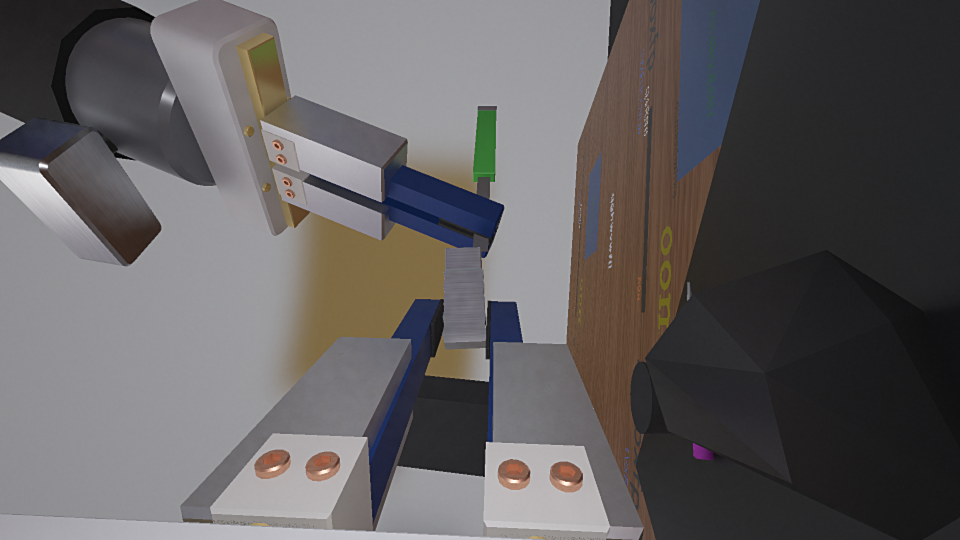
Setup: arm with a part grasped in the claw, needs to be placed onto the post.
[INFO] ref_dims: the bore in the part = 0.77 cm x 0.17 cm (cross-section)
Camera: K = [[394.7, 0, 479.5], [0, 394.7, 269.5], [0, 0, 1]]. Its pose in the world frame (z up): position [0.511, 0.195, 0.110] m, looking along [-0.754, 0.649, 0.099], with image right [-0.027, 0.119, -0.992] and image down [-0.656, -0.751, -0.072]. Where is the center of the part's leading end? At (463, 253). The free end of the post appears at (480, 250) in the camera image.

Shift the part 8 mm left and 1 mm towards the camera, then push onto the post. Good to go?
Not yet. That move goes the wrong way. Tilt the part's back end 5° left and 7° towards the camera, pivoting on its leading end. Move the part 8 mm right and 1 mm towards the camera. Then slide it straight on.
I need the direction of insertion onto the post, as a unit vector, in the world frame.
[0.00, 1.00, 0.08]
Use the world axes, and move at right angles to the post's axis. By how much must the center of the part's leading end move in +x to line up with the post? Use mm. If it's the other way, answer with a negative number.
0
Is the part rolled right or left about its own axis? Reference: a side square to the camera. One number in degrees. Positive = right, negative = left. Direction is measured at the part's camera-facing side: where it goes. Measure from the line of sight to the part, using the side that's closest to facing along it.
-2
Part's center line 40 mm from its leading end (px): (464, 332)
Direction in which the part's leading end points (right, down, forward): [-0.04, -0.83, 0.56]
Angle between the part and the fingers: 42°
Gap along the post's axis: 2 mm
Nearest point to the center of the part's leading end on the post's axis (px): (480, 254)
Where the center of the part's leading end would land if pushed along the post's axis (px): (463, 250)
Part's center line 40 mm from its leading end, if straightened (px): (457, 326)
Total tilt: 8°
